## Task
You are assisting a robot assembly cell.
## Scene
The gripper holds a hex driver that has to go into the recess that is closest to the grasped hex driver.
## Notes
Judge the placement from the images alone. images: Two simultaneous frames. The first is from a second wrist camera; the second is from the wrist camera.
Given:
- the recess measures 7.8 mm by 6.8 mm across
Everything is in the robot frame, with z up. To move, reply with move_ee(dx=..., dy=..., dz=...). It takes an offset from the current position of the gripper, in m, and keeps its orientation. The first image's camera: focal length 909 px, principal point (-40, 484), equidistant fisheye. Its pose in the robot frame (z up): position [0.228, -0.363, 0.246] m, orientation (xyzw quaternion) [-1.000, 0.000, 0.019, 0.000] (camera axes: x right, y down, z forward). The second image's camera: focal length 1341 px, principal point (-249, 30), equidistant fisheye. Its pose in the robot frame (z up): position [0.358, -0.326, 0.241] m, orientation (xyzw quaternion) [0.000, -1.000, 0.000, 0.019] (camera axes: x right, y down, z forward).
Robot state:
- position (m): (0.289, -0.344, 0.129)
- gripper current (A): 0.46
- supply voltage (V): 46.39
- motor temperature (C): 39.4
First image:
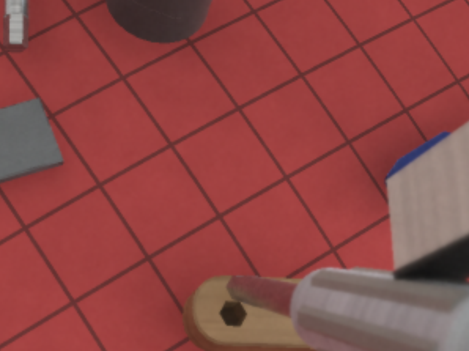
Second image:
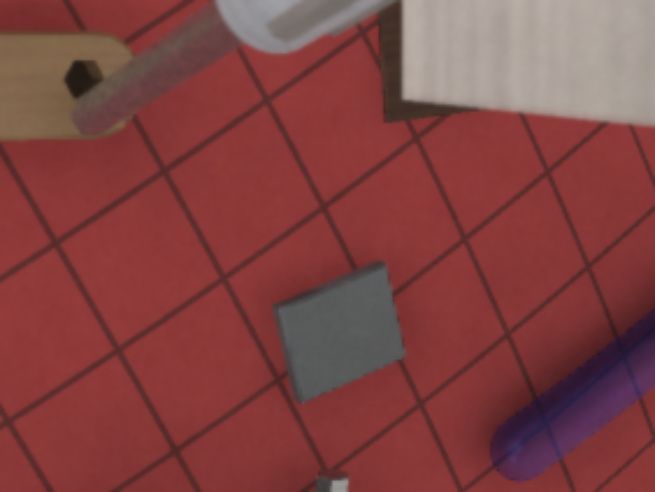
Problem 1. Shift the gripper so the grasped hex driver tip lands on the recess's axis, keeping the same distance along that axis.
move_ee(dx=-0.001, dy=-0.006, dz=0.000)
